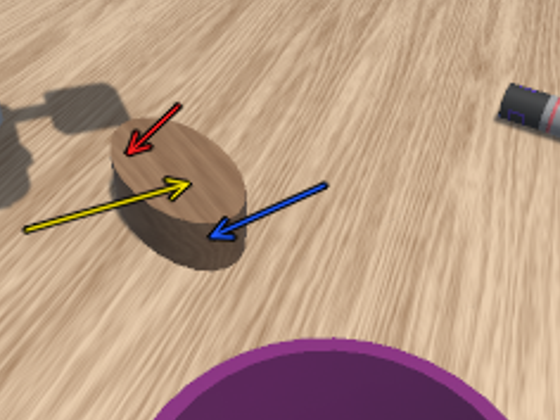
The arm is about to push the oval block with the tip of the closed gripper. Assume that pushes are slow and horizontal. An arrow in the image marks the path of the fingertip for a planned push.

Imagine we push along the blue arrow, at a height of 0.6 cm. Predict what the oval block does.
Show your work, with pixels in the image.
The push goes from (324, 185) to (212, 236).
In the image, it goes mostly left.
The center of mass is at (177, 188). Projected to the push's height, it's at (178, 200).
The push's line passes below the center of mass.
Pushing left, below the center of mass, turns it clockwise.
Answer: It slides, and turns clockwise by about 35° (seen from above).
